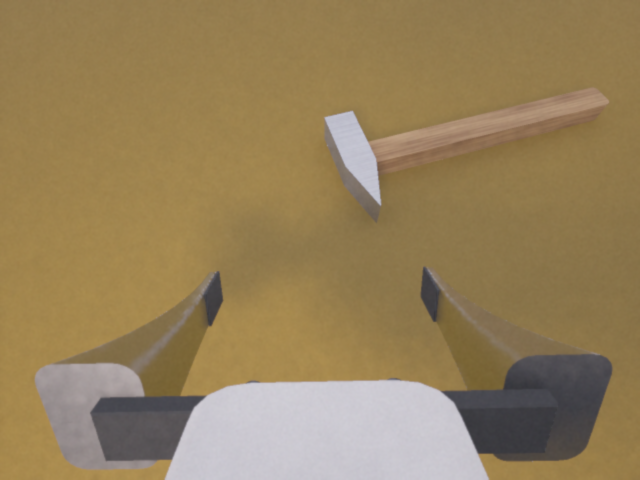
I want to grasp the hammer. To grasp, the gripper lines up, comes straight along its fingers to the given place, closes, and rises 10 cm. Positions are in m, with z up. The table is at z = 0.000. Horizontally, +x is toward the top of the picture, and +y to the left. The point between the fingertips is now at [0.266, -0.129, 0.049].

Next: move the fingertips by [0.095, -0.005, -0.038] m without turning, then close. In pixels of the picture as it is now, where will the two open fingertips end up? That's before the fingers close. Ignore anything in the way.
[260, 174] and [397, 171]

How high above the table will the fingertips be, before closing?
0.011 m

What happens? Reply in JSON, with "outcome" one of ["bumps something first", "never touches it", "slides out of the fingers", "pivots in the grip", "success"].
{"outcome": "success"}
